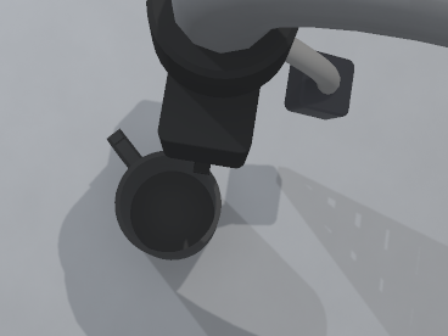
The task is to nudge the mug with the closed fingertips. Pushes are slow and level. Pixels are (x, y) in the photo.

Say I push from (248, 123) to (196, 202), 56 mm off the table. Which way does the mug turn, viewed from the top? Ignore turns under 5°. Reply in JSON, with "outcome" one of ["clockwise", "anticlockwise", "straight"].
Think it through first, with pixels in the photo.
In the photo, it goes mostly down.
The center of mass is at (165, 202).
The push's line passes right of the center of mass.
Pushing down, right of the center of mass, turns it clockwise.
Answer: {"outcome": "clockwise"}
